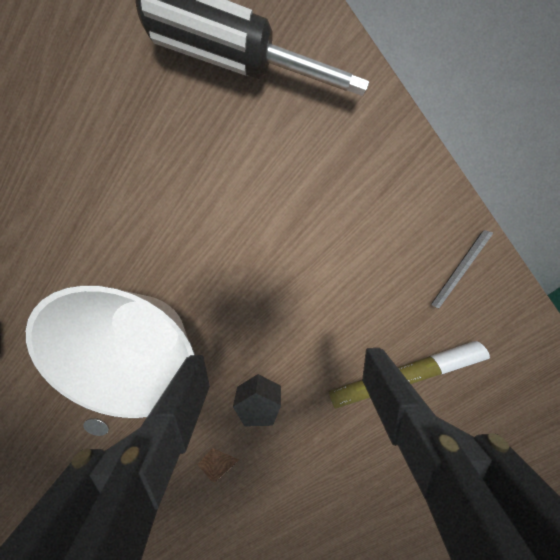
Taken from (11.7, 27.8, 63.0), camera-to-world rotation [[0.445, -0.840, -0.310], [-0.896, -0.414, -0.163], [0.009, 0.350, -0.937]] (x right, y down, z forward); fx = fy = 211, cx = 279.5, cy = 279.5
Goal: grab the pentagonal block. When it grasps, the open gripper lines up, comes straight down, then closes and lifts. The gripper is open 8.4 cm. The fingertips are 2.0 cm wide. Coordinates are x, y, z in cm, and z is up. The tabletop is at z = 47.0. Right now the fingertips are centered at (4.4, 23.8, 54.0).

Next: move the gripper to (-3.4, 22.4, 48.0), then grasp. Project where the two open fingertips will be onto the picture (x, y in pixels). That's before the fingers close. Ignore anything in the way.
(213, 385) and (303, 382)

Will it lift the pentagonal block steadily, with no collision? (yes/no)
no
